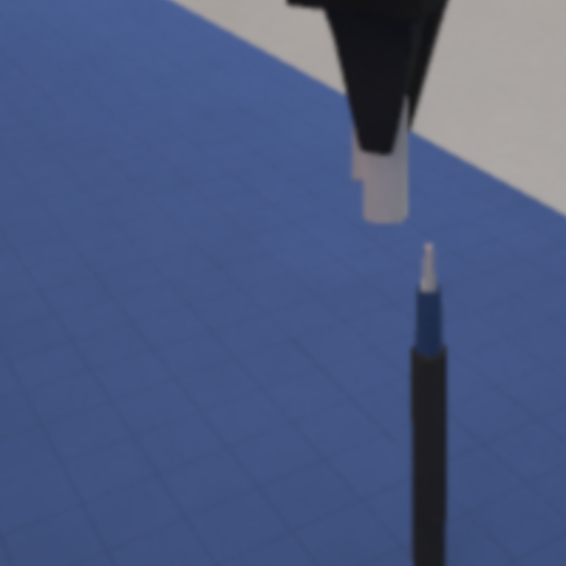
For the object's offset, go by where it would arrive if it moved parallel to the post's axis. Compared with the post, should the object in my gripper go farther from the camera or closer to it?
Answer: It should go closer to the camera.
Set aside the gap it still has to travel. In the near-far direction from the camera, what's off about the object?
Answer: It's too far from the camera.
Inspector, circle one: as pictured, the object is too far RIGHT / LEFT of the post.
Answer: Left
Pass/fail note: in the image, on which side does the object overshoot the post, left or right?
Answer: Left
